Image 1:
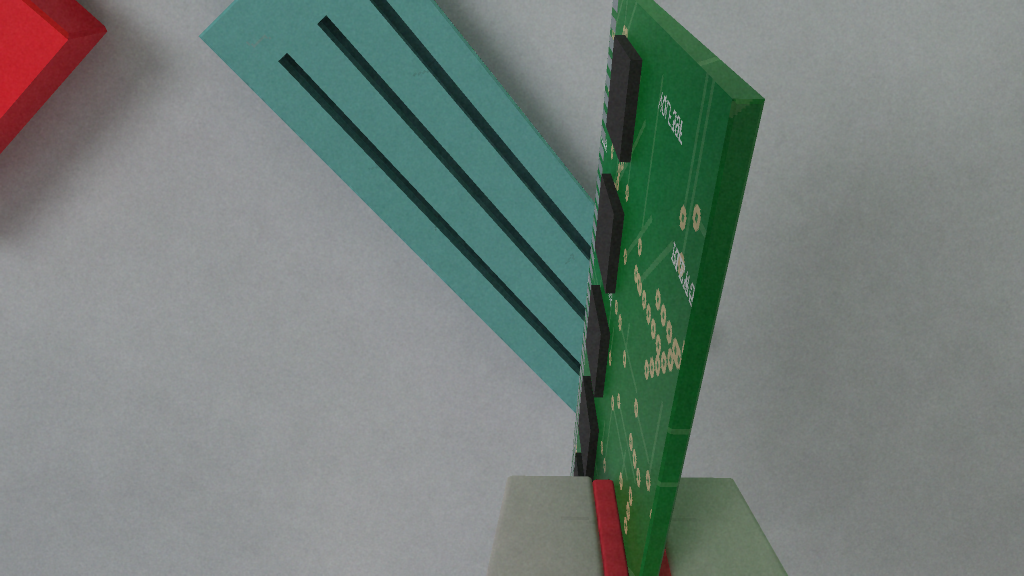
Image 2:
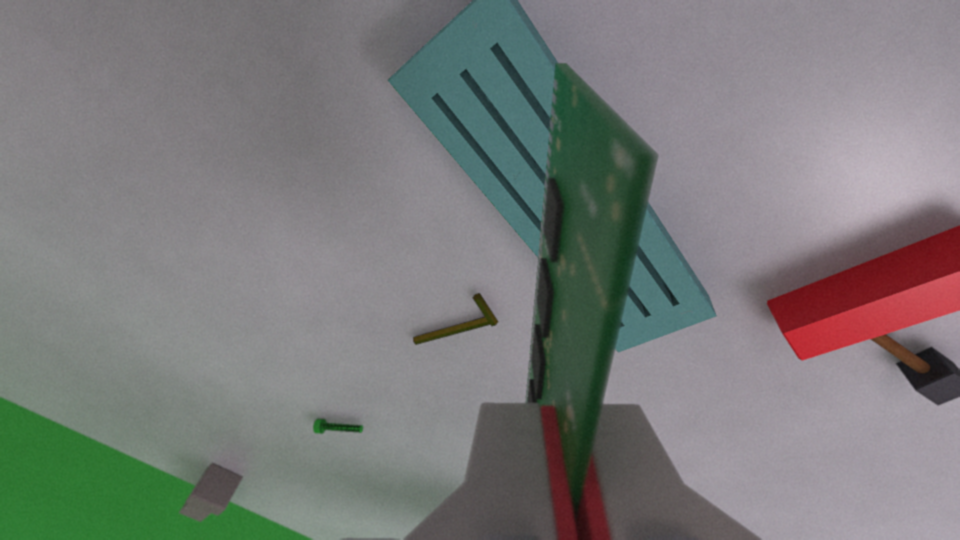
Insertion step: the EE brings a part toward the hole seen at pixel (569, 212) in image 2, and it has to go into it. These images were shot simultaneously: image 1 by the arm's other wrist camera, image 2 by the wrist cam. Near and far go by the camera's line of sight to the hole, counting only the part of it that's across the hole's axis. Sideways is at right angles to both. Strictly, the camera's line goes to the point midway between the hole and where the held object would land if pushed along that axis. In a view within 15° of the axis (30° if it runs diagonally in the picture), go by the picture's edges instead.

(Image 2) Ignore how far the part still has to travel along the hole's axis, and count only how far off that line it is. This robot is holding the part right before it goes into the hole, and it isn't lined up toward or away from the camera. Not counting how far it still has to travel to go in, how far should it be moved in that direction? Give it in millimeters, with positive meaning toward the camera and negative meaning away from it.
-4 mm
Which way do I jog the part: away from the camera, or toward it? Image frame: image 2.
away
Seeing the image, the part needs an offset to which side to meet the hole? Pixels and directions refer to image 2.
The right
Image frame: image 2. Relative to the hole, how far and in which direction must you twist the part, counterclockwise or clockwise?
Twist it 39.0° counterclockwise.
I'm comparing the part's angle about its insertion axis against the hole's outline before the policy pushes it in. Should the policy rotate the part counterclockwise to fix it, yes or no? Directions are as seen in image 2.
Yes.
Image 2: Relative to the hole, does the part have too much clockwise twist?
Yes.
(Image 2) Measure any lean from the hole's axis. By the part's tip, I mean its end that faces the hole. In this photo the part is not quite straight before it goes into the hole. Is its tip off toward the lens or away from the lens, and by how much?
Away from the lens, 5.4°
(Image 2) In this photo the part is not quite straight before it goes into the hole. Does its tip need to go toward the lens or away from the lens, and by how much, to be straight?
Toward the lens, 5.4°
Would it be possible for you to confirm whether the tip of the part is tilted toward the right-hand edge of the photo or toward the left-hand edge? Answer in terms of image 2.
It is tilted toward the left-hand edge.
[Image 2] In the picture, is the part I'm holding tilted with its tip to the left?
Yes
